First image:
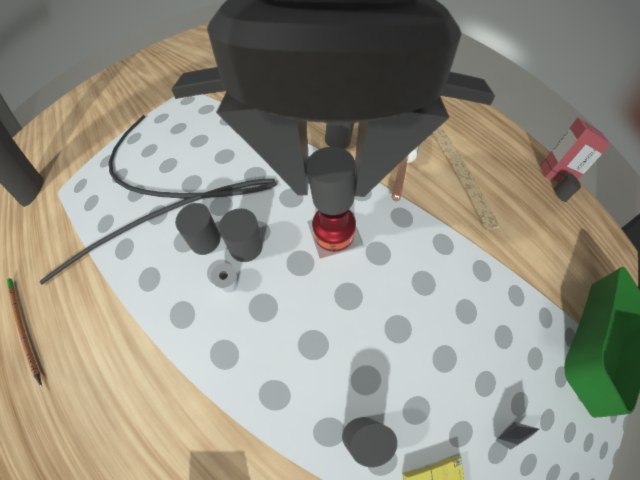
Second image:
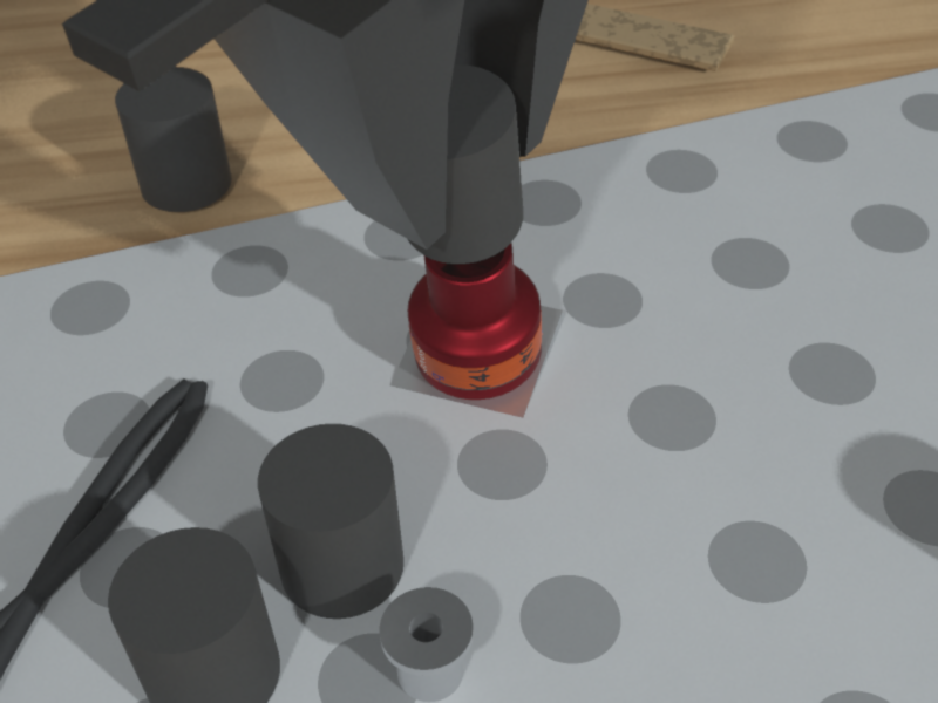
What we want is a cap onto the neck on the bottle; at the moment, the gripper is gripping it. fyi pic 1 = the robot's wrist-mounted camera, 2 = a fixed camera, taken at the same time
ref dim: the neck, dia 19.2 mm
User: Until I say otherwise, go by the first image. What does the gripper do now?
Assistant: Swing the cap's tail end 2° to the right, pivoting on its leading end. Shift the cap 0.5 mm toward the viewer. Then push it straight on.
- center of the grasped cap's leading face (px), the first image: (333, 197)
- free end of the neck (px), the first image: (333, 206)
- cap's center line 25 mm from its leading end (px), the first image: (331, 169)
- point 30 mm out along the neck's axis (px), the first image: (332, 176)
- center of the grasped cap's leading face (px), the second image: (462, 217)
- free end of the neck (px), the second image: (467, 249)
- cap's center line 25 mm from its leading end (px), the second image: (450, 129)
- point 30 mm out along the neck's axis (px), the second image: (457, 146)
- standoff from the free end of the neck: 9.7 mm
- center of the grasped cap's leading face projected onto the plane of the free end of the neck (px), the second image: (466, 248)
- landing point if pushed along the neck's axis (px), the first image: (333, 206)

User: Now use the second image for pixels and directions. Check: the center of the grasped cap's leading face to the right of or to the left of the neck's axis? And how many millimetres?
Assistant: left, 0.4 mm
